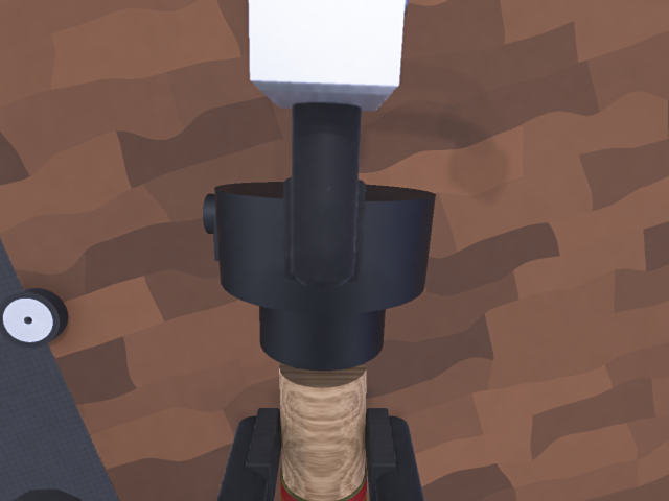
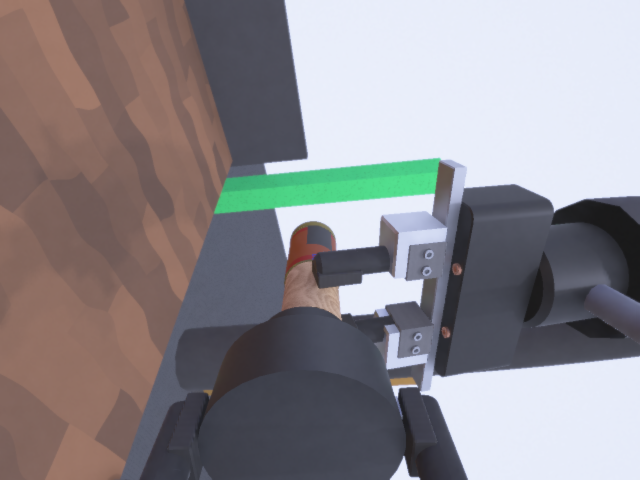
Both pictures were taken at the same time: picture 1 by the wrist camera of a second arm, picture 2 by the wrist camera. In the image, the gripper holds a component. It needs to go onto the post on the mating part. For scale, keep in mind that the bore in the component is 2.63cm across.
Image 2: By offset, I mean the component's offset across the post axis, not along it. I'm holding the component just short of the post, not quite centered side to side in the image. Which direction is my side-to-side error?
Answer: Leftward.
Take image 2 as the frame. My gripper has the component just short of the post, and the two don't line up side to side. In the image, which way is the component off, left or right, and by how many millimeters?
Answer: Left, 2.1 mm
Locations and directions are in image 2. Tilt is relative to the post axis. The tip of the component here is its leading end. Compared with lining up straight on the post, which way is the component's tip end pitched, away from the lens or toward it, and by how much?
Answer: Away from the lens, 2°
